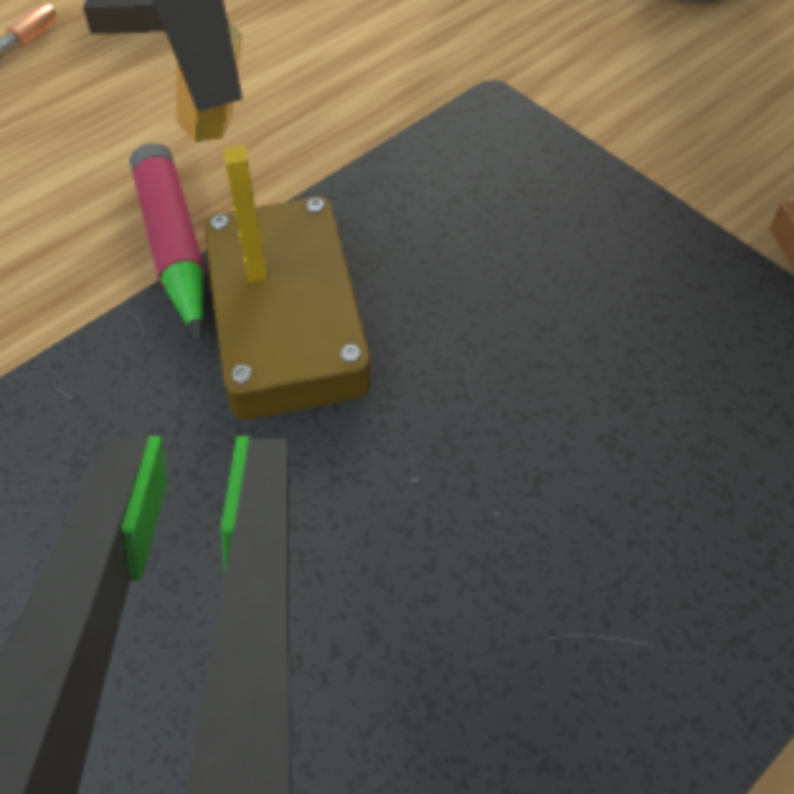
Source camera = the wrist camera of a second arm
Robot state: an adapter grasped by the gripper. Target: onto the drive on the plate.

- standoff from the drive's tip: 8.9 mm
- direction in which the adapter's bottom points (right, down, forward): [-0.17, 0.34, 0.92]
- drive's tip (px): [235, 154]

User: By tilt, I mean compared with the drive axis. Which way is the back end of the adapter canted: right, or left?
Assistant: It's canted right.
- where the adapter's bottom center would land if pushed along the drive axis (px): [209, 142]
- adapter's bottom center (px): [204, 119]

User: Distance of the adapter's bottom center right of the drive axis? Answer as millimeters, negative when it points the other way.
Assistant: -6.5
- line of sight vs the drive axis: 46°

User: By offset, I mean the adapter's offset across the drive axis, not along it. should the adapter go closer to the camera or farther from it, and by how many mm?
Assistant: closer to the camera, 6.7 mm

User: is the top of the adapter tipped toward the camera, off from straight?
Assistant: yes

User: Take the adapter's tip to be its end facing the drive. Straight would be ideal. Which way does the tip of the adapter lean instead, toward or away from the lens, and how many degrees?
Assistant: Away from the lens, 23°
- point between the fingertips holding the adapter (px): [210, 67]
